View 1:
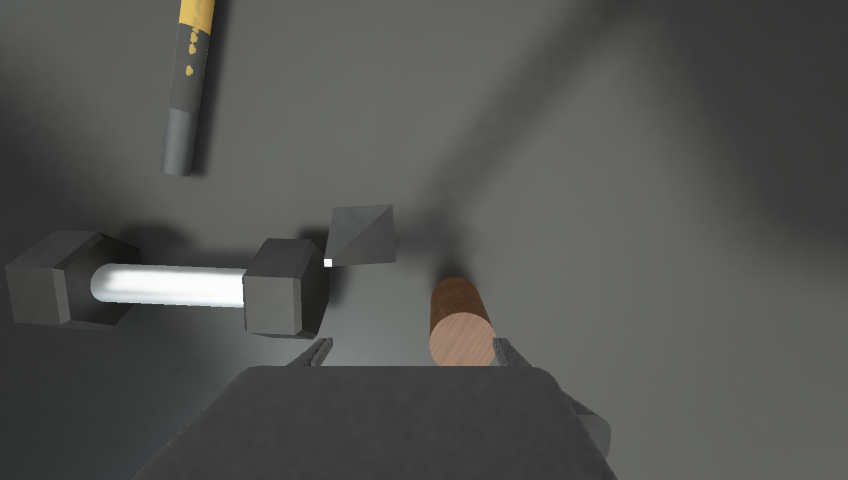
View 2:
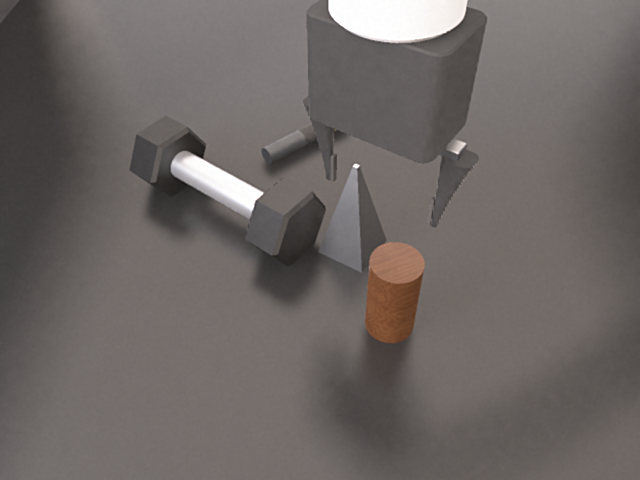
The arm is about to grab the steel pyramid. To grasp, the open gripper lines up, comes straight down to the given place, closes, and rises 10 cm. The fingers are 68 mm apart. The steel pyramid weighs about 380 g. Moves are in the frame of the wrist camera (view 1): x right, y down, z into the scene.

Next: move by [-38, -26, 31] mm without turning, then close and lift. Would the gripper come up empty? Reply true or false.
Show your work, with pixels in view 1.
Open fingertips: [275, 273] and [406, 272]
Their height above the table: 61 mm
Way in: clear.
Between the pads: nothing. They close 2 mm to the side of it.
Answer: true

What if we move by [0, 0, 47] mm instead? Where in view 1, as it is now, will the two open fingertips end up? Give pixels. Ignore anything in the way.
[355, 317] and [475, 316]

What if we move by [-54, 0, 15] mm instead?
[226, 332] and [369, 331]

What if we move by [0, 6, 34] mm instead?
[350, 333] and [479, 333]

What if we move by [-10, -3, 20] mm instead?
[324, 323] and [463, 323]

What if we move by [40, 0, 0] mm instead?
[426, 341] and [587, 341]

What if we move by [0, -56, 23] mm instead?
[345, 214] and [482, 213]

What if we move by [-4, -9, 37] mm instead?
[343, 304] and [469, 304]

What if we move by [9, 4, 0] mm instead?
[353, 351] and [512, 351]
